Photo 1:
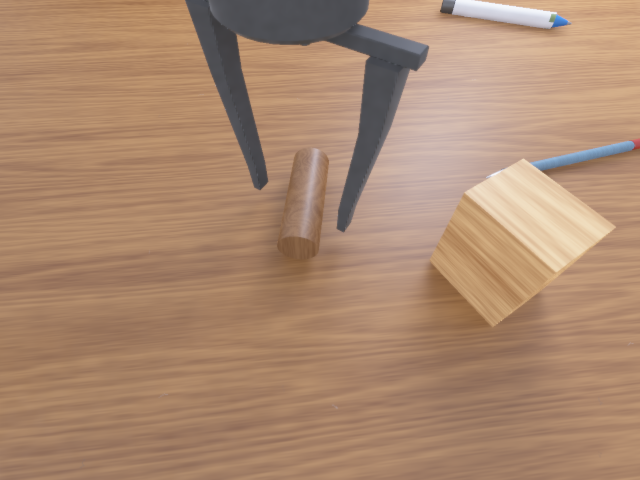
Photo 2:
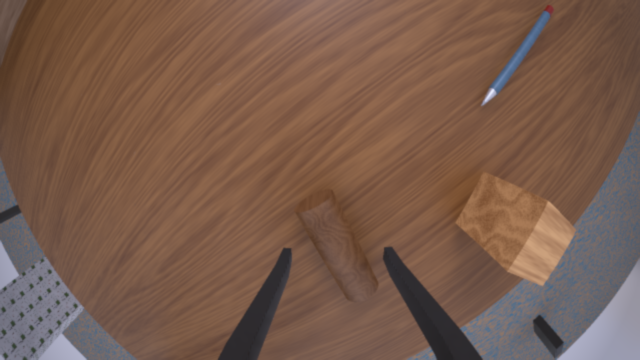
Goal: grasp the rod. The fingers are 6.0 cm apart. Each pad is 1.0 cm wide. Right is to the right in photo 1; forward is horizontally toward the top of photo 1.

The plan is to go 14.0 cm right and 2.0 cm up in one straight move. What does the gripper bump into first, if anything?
The rod
